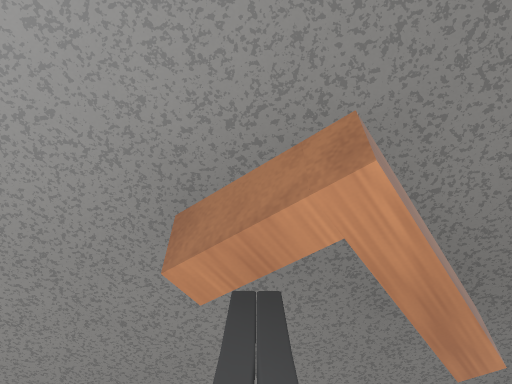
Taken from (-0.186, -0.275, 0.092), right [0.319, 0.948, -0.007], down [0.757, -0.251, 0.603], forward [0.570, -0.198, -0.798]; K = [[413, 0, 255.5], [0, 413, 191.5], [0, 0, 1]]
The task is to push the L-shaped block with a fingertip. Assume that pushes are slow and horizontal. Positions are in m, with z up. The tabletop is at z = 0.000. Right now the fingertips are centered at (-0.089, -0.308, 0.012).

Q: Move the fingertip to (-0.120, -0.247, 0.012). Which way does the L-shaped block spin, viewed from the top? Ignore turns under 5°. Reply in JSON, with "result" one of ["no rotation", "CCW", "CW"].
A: {"result": "CW"}
